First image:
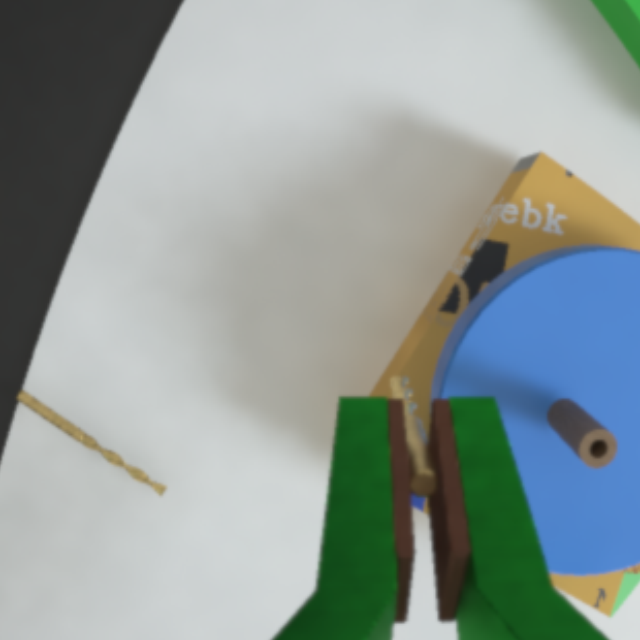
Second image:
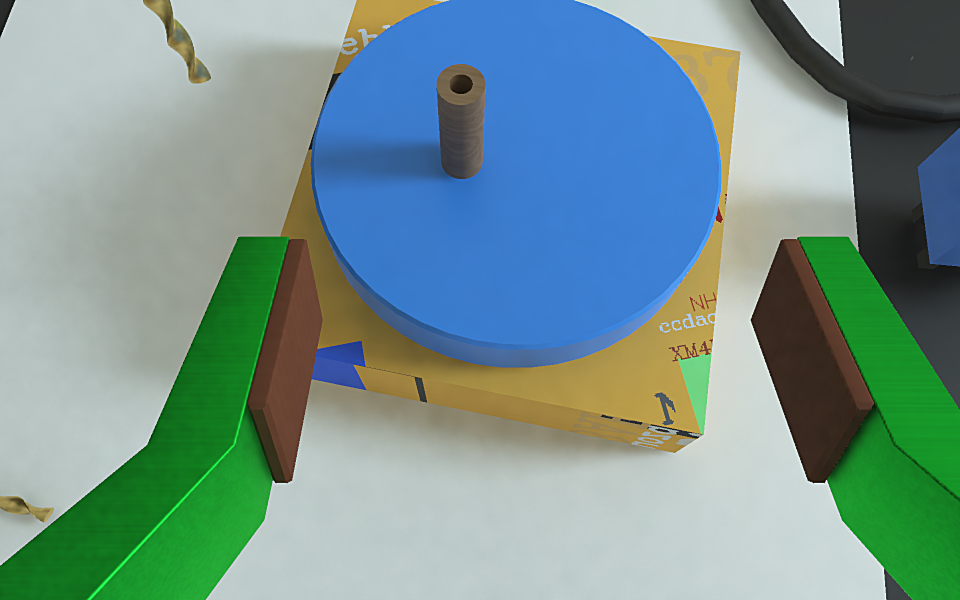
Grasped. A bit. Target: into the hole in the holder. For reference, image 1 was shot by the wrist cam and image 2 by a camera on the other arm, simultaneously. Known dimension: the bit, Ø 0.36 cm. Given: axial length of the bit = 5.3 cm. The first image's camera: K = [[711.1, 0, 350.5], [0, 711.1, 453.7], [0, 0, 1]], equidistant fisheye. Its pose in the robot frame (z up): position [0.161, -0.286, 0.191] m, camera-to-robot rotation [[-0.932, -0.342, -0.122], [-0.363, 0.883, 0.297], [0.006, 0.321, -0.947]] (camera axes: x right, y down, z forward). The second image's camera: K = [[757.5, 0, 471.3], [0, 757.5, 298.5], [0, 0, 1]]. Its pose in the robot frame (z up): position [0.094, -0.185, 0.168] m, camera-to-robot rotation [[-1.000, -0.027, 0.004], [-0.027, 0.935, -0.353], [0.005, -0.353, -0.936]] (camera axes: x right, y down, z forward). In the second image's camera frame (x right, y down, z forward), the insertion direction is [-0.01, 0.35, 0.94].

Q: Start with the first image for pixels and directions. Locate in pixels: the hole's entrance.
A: (598, 448)
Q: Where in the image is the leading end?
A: (399, 380)
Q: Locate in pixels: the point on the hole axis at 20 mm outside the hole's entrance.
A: (634, 484)
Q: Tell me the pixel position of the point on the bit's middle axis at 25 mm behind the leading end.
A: (408, 418)
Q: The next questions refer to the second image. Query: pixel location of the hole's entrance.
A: (460, 84)
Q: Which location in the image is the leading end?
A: (200, 79)
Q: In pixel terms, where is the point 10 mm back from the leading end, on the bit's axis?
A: (178, 39)
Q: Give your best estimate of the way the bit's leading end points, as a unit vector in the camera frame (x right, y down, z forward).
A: [0.01, 0.34, 0.94]
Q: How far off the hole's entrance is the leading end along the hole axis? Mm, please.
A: 2.0 mm
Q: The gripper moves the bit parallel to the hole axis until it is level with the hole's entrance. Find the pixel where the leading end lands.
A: (204, 86)
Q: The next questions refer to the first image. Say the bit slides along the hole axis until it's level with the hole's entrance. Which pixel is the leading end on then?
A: (398, 378)
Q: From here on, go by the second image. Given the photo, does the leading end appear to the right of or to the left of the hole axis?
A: left
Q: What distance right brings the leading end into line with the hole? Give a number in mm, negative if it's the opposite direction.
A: 41.9
